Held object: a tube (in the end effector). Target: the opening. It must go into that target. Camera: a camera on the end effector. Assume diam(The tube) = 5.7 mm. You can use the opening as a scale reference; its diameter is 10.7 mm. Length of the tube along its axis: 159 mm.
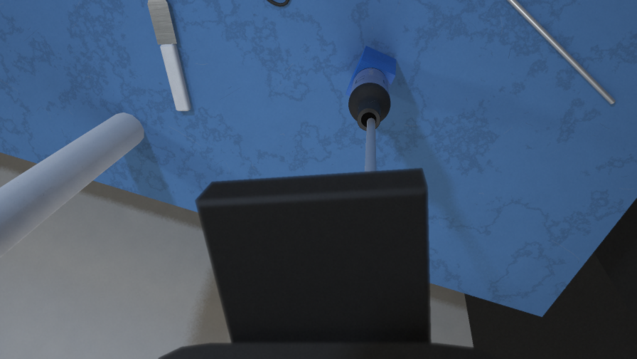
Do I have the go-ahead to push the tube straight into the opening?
Yes. It's lined up and straight, so guide it straight in.
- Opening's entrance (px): (368, 119)
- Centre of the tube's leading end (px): (371, 122)
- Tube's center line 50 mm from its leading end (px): (370, 145)
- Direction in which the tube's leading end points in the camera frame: [0.12, -0.39, 0.91]

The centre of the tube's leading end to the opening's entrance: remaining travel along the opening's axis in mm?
Can't tell exactly from nearly end-on: about 0 to 21 mm. A side view would settle it.
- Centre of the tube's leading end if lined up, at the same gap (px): (368, 120)
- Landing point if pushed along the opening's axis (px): (371, 121)
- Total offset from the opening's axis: 1.9 mm
